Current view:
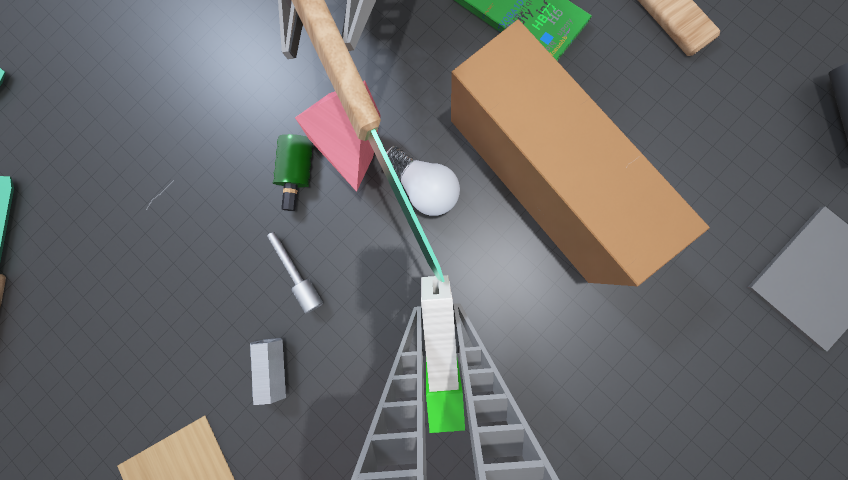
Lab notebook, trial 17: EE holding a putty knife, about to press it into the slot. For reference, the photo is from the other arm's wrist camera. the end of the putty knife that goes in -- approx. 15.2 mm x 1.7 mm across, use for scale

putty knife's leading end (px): [441, 280]
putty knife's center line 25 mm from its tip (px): [416, 229]
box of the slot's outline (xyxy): [432, 279, 439, 294]
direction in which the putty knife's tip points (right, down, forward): [0.43, 0.90, 0.13]
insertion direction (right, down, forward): [0.08, 0.96, 0.25]
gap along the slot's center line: 1.5 mm
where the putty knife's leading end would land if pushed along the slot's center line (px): [441, 283]
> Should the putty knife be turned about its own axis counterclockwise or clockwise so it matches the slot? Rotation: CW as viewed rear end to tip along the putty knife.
clockwise
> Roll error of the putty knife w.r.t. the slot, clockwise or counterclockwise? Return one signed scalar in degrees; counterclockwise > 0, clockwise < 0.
15.8
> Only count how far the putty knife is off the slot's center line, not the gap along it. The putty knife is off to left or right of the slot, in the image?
Right
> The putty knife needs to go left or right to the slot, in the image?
Left
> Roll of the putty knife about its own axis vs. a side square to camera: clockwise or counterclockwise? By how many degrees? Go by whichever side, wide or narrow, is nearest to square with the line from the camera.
9.9° counterclockwise
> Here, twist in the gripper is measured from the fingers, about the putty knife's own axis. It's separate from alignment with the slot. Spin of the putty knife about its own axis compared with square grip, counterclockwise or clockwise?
counterclockwise
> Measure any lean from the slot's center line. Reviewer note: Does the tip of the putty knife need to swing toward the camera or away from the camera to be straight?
The tip needs to swing 6.2° away from the camera.
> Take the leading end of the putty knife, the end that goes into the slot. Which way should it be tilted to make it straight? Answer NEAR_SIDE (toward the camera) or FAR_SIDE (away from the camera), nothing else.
FAR_SIDE
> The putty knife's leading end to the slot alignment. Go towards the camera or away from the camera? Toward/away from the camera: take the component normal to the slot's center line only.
towards
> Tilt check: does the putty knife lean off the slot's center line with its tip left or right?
right
